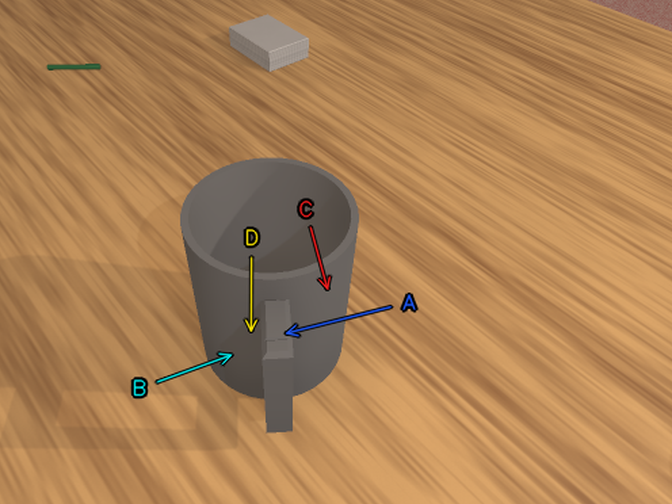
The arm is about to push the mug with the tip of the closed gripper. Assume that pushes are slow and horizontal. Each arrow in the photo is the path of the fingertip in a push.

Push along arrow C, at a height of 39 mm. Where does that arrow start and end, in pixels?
From [310, 227] to [327, 288]

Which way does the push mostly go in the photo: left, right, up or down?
down

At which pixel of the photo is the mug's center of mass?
[273, 300]

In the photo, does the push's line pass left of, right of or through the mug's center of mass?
Right of it

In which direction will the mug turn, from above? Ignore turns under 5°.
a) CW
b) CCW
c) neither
a
